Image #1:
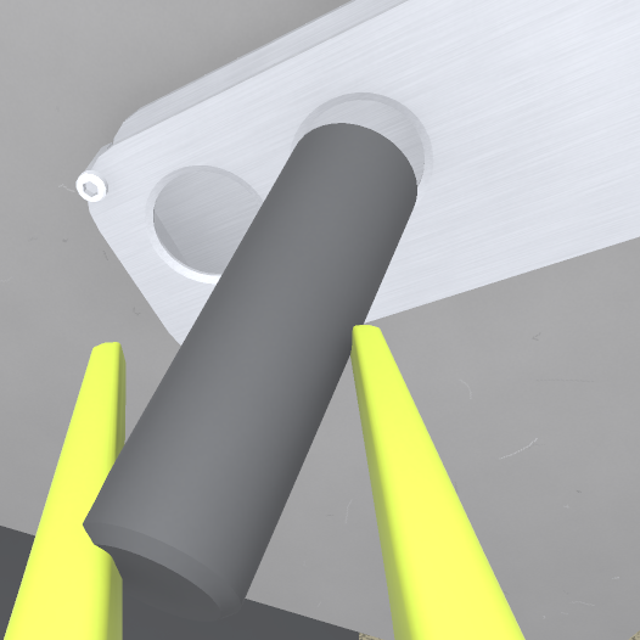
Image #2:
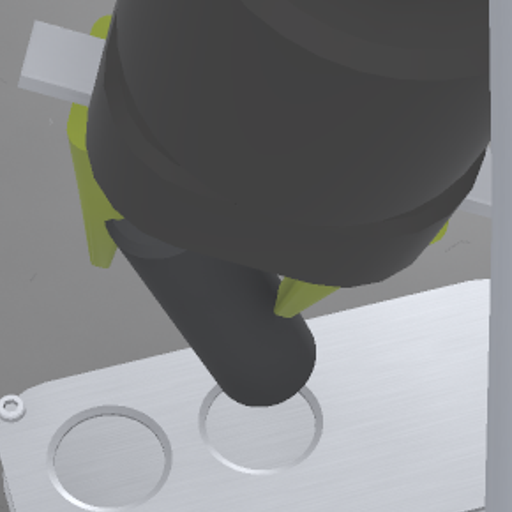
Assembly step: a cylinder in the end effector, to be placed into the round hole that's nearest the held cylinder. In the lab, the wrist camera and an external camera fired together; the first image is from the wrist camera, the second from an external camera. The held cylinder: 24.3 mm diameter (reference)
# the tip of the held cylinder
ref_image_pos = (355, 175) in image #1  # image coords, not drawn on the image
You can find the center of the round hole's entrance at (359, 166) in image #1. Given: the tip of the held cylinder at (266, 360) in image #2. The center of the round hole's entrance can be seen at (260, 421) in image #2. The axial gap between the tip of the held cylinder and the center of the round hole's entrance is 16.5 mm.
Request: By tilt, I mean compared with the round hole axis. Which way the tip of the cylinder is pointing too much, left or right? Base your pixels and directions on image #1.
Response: It points too much to the right.

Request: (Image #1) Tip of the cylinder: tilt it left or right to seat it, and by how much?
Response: Left by 12°

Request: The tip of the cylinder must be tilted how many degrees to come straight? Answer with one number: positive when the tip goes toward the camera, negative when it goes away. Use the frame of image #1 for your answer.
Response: -15°

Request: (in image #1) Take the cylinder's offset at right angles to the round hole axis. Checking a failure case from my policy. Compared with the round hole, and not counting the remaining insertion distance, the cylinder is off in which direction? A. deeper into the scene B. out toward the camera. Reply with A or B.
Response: B

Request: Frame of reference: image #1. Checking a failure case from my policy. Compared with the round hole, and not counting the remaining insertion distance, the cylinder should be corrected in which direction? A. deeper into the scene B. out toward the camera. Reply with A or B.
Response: A
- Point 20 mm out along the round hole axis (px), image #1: (352, 213)
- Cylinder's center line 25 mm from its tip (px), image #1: (308, 269)
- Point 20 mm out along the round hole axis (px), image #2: (262, 373)
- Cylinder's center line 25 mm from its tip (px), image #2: (238, 318)
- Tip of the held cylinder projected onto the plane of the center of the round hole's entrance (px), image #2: (265, 400)
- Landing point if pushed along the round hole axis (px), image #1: (362, 137)
